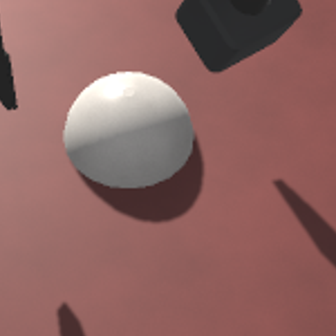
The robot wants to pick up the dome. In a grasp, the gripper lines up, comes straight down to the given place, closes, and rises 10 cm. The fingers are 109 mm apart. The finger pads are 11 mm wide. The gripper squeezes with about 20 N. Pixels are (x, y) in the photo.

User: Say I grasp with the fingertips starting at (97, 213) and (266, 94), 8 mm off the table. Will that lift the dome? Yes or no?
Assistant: No
